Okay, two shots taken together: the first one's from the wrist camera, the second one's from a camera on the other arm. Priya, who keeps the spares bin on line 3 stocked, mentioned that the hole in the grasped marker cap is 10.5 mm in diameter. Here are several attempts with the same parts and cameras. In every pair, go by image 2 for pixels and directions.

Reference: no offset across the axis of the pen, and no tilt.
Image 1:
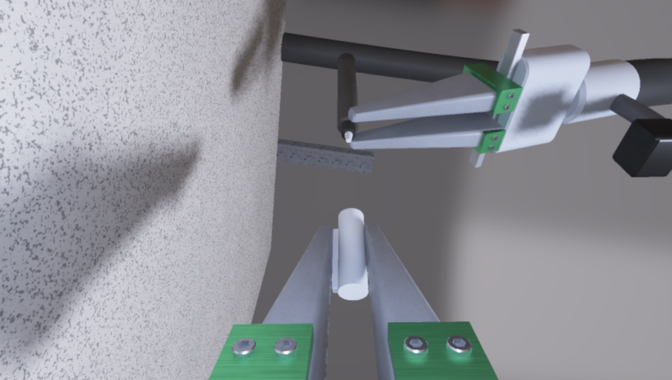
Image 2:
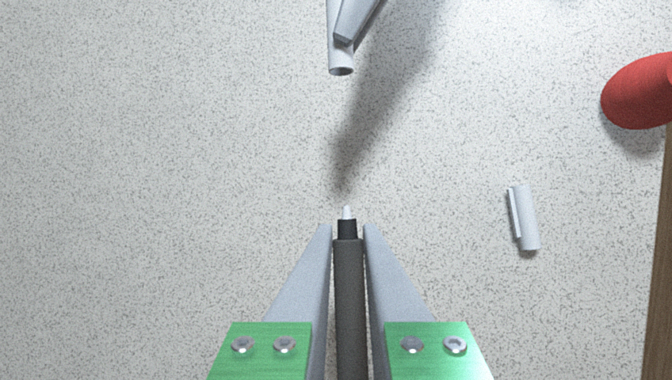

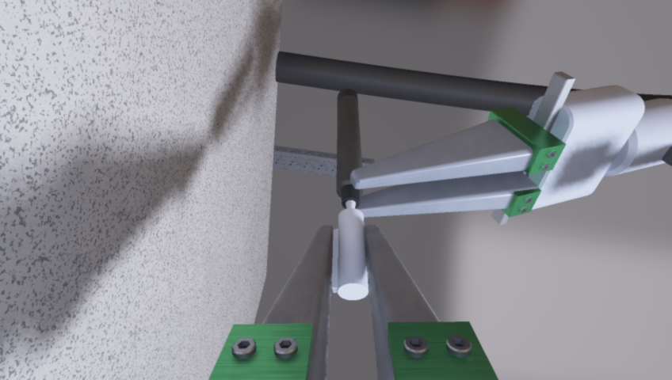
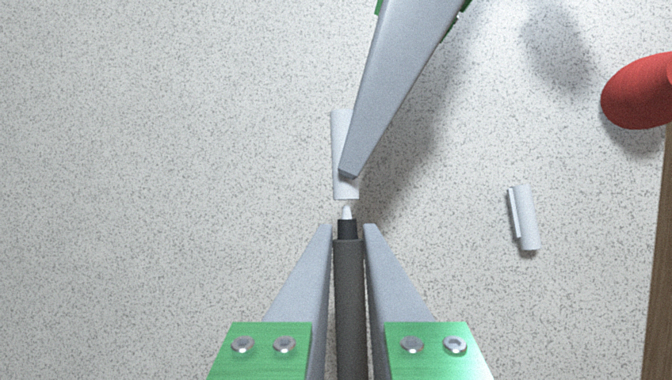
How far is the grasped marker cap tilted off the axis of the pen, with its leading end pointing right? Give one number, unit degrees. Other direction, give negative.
0.1
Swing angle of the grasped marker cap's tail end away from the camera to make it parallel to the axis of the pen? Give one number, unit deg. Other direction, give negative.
0.0
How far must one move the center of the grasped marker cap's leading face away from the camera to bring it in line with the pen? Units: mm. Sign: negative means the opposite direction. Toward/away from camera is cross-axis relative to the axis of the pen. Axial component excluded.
0.0
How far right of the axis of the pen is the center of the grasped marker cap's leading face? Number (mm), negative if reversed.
0.0
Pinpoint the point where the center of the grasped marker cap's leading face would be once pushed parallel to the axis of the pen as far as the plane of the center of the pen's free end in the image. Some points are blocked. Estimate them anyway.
x=346, y=205
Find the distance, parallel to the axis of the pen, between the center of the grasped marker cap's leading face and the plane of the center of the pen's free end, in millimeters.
2.8 mm
